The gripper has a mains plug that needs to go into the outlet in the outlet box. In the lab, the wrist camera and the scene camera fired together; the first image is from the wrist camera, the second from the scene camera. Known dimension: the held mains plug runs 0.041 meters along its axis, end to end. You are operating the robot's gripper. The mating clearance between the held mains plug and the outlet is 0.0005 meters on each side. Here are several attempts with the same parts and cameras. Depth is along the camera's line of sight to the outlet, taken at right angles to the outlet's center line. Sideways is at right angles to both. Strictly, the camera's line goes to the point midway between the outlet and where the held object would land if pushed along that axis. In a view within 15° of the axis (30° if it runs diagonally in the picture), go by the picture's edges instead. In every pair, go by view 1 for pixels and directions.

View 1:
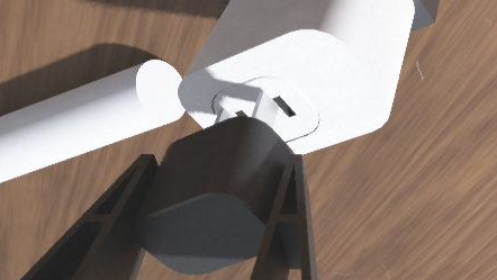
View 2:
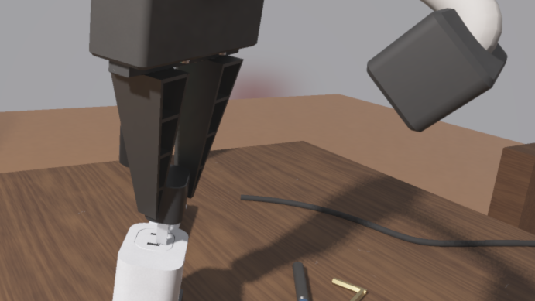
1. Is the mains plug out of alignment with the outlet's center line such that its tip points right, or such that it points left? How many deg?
left, 4 degrees
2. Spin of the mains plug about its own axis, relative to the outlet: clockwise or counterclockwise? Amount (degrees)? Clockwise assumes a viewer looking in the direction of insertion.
clockwise, 1 degree
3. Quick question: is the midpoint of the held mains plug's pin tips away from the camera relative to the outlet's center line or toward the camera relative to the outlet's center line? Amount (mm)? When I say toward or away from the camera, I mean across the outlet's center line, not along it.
toward, 1 mm

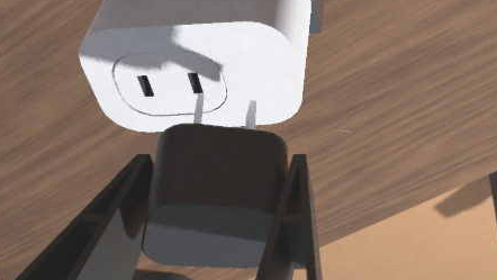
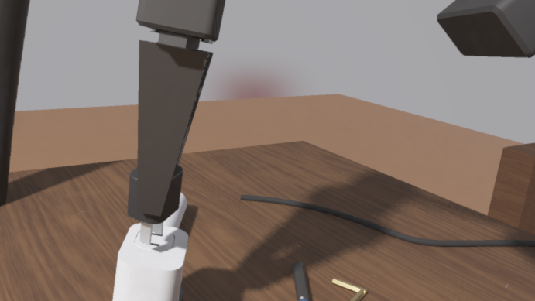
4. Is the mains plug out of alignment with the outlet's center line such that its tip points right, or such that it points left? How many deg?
left, 6 degrees
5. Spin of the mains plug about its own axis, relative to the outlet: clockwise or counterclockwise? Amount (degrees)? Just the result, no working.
clockwise, 21 degrees

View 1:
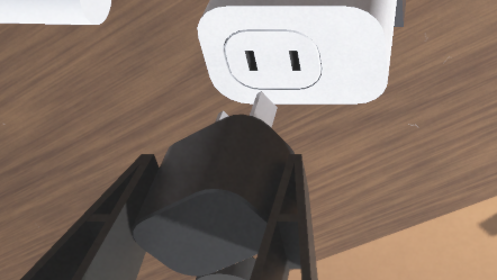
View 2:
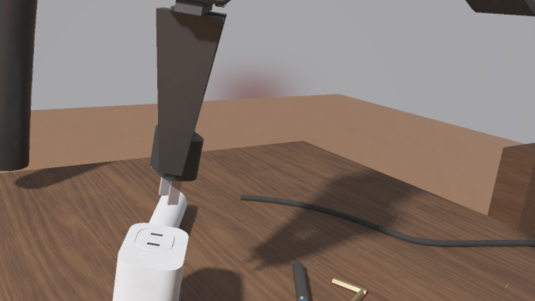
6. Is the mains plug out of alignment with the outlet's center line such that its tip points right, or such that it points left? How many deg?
0 degrees
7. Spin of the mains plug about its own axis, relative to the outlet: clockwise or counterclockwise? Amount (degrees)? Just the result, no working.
counterclockwise, 30 degrees
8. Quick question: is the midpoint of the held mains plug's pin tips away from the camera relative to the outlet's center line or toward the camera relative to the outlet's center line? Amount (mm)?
toward, 4 mm

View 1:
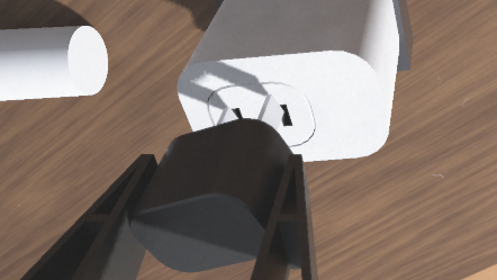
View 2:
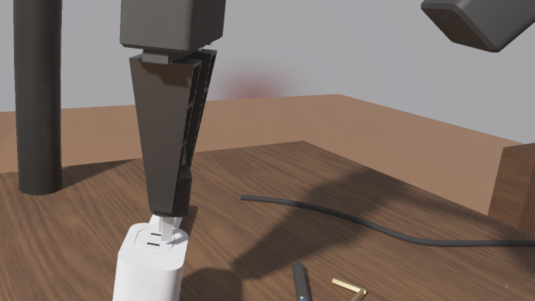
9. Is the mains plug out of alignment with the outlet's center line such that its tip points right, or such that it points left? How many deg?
right, 1 degree
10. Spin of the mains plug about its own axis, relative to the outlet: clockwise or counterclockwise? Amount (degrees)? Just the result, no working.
counterclockwise, 15 degrees
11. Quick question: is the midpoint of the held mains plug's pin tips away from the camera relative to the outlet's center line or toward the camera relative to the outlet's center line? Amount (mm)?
toward, 5 mm

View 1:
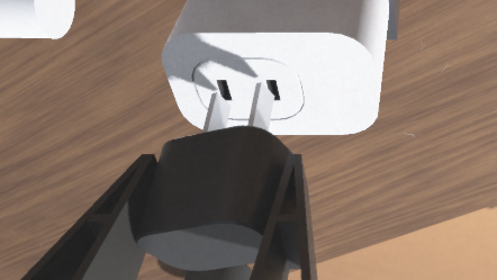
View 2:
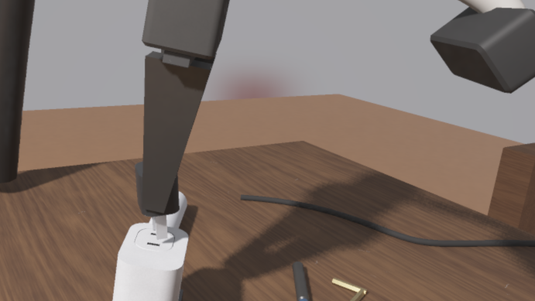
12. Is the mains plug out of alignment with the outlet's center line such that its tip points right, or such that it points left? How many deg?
left, 5 degrees
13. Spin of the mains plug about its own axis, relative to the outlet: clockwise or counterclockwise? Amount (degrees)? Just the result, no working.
counterclockwise, 19 degrees
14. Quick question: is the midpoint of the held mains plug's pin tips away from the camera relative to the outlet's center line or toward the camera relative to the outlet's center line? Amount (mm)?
toward, 2 mm
